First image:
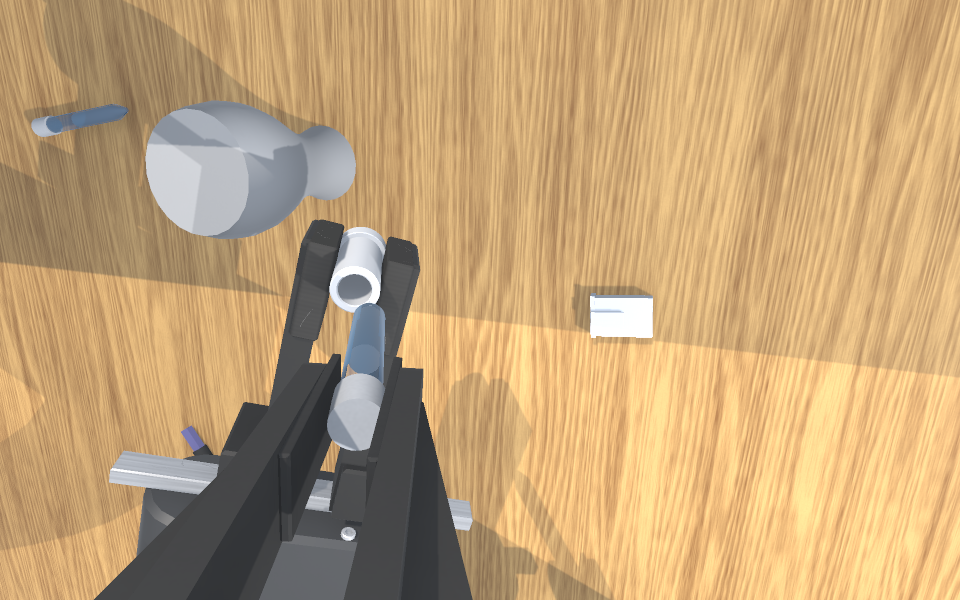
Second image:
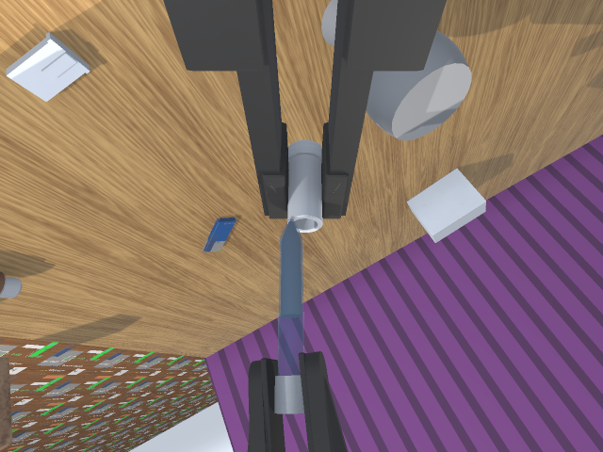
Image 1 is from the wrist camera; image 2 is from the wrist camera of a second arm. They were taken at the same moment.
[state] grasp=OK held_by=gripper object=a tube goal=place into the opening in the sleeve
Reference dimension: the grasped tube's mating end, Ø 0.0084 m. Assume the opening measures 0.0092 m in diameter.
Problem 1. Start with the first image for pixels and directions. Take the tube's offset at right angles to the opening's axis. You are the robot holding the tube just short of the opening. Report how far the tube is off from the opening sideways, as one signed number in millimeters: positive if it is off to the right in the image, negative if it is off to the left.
+4.8 mm
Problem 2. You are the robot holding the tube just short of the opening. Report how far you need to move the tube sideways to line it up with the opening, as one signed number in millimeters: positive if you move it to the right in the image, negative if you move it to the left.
-4.8 mm
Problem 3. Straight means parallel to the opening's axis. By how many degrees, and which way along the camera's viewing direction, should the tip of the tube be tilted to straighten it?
5° toward the camera
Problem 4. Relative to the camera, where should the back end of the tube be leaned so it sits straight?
Away from the camera
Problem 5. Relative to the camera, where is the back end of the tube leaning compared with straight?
Toward the camera
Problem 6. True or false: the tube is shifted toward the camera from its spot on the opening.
False
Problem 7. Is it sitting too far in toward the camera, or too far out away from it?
Too far out away from it
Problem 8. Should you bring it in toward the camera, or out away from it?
In toward the camera
